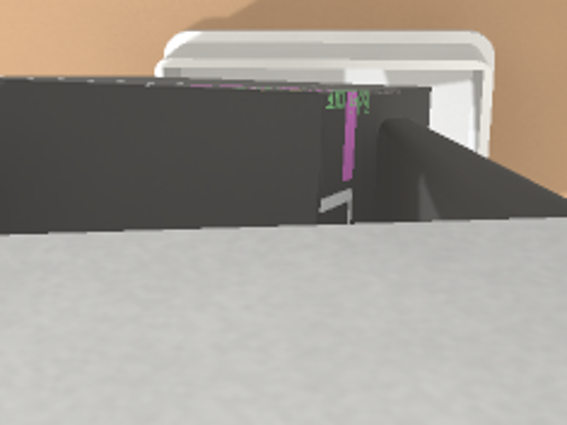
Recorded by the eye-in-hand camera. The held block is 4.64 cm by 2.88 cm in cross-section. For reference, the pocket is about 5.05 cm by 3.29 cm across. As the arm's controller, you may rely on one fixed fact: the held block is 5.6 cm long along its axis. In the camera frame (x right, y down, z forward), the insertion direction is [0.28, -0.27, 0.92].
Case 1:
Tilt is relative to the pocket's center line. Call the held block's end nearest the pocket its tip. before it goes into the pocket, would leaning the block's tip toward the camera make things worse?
no

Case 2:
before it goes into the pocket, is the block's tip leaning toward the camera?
no

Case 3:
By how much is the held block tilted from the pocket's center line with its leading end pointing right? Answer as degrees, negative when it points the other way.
+15.2

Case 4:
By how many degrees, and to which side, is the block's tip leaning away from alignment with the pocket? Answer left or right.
15.2 degrees, right

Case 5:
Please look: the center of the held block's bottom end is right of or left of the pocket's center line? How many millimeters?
left, 5.9 mm

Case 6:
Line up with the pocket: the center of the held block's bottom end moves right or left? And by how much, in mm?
right, 5.9 mm

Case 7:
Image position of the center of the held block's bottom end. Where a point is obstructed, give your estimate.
[273, 172]

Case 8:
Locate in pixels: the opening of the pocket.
[313, 166]

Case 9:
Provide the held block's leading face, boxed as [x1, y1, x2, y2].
[139, 76, 431, 280]

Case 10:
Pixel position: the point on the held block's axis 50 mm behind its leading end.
[134, 208]

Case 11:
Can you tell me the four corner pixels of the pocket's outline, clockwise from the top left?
[162, 67], [483, 70], [469, 270], [165, 251]

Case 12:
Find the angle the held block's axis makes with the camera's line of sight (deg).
19.0°

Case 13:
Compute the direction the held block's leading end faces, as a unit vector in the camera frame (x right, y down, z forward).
[0.49, -0.08, 0.87]

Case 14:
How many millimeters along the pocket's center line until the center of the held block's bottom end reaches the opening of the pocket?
9.0 mm

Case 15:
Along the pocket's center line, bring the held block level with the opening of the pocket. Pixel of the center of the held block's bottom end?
[278, 157]
